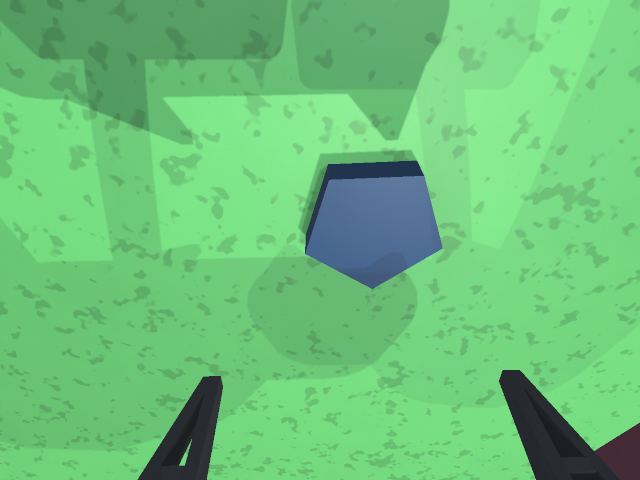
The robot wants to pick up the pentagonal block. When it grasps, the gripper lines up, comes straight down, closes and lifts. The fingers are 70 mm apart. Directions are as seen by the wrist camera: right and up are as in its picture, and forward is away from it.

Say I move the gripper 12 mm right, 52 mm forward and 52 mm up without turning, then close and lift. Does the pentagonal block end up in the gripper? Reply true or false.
false

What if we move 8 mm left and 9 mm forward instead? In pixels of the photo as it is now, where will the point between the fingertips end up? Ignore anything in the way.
[330, 367]

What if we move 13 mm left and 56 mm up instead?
[309, 153]

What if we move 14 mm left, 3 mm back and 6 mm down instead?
[305, 407]

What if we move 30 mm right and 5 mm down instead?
[482, 399]
